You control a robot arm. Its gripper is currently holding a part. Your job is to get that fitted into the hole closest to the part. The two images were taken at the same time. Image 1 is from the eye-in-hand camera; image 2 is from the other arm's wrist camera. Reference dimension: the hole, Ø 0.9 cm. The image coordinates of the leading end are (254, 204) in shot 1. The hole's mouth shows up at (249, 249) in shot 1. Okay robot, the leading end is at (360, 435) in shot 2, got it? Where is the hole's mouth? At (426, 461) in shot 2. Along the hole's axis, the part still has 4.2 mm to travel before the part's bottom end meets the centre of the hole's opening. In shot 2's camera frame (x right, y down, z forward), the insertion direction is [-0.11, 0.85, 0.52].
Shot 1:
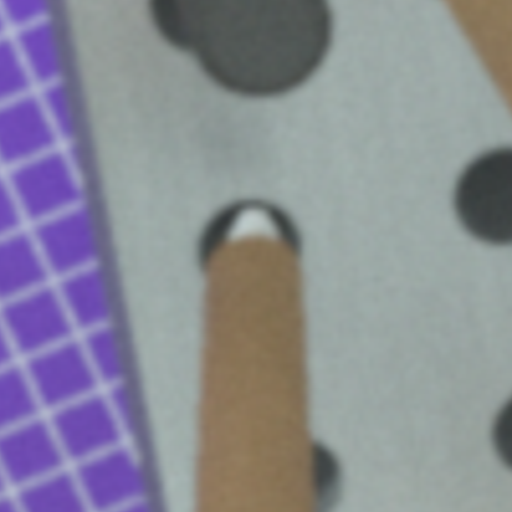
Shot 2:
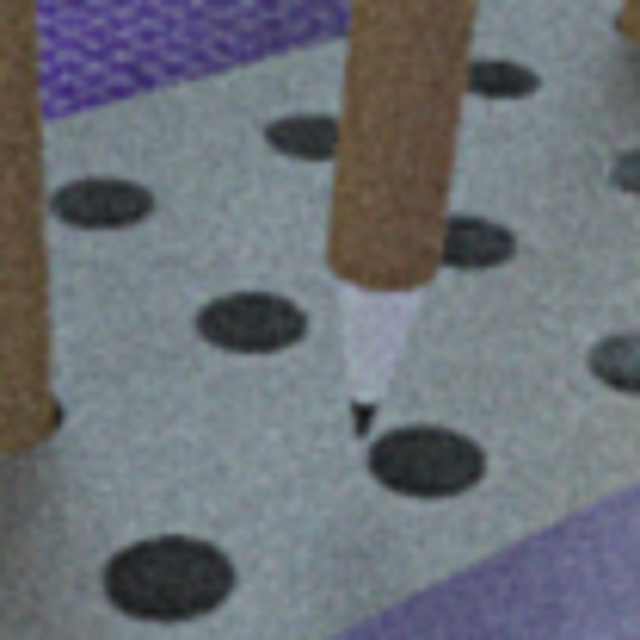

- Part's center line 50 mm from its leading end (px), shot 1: (253, 487)
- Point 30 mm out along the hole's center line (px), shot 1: (292, 401)
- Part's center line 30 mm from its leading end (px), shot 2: (405, 80)
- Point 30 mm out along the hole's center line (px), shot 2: (451, 98)
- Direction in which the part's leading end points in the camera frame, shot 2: [-0.17, 0.79, 0.59]
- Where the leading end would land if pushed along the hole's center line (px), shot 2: (358, 482)
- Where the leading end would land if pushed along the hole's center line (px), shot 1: (249, 186)

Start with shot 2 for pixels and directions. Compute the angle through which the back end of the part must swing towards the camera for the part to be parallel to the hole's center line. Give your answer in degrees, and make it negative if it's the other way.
-5

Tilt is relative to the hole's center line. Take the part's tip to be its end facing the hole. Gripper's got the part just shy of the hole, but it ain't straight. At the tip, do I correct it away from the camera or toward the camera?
Toward

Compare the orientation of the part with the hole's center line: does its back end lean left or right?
Right

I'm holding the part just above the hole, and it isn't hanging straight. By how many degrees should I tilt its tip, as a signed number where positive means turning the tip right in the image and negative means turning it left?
3°

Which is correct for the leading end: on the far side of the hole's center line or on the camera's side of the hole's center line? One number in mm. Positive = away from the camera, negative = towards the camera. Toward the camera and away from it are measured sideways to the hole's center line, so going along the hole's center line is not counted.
-2.9

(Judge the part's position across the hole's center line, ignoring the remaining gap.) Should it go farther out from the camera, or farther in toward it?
Farther out from the camera, 2.9 mm.
